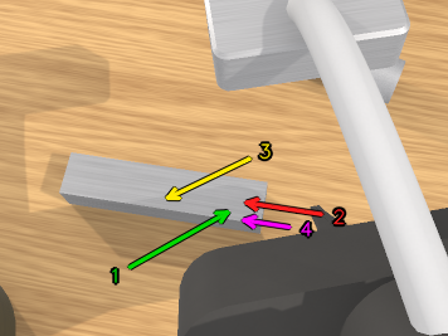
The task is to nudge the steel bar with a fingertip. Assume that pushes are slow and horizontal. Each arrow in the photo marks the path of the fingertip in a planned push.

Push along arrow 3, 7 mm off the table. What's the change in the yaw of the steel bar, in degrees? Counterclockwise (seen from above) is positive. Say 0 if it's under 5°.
-29
